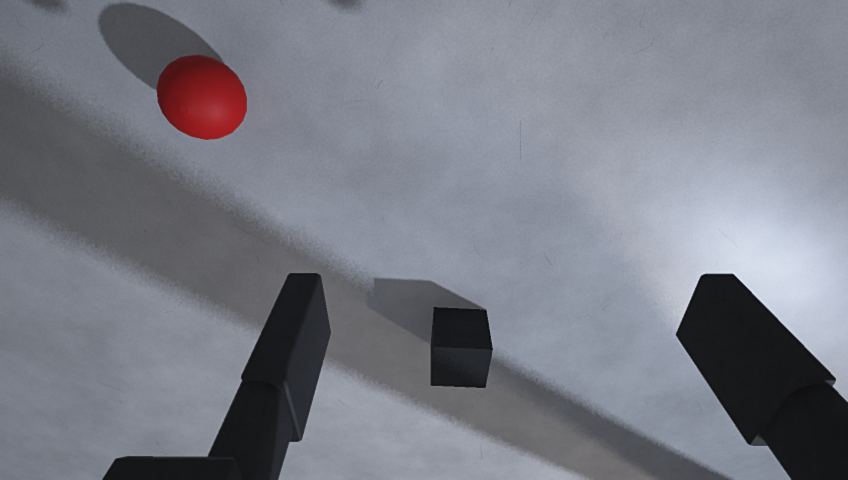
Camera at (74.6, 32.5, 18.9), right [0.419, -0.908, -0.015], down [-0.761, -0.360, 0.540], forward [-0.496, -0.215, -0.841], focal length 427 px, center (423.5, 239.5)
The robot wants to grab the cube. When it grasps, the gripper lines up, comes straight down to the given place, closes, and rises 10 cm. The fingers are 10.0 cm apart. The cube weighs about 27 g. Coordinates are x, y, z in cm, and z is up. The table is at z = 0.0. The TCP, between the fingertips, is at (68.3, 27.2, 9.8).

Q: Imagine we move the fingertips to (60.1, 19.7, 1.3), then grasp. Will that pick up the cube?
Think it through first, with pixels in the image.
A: Open fingertips: (438, 345) and (611, 345)
Their height above the table: 1.3 cm
Way in: a finger hits the cube at (437, 382).
Answer: No
